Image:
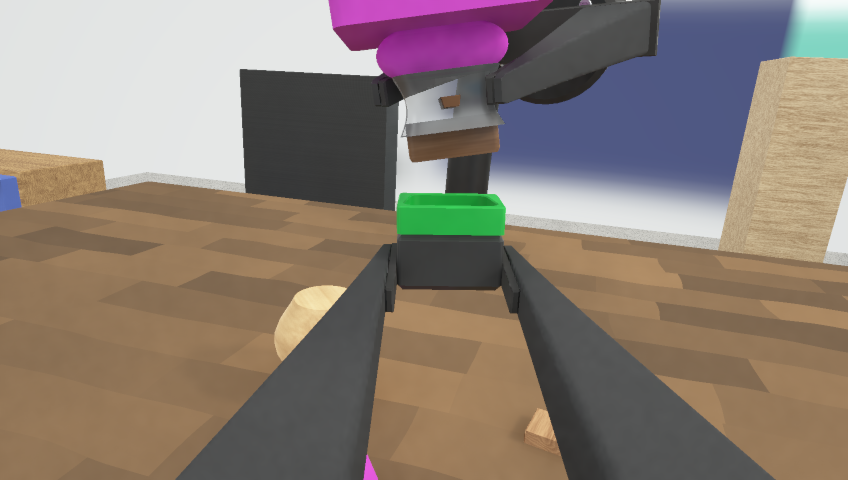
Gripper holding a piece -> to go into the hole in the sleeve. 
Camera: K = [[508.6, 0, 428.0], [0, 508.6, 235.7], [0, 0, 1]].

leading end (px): [453, 156]
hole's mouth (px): [450, 199]
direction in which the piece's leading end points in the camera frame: [0.13, 0.97, 0.21]

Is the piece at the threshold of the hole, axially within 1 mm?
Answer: no
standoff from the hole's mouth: 12.5 mm
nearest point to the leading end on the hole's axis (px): [451, 153]
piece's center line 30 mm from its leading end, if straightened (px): [457, 33]
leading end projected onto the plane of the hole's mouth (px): [452, 202]

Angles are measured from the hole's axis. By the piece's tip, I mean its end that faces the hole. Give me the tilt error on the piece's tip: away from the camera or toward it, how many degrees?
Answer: Toward the camera, 3.6°

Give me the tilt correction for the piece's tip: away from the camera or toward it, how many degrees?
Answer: Away from the camera, 3.6°

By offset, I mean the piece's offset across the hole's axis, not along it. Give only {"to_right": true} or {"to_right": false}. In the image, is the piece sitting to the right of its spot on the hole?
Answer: {"to_right": true}

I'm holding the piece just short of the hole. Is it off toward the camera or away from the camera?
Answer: It's off toward the camera.

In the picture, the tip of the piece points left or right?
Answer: right

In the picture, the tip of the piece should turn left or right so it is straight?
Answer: left
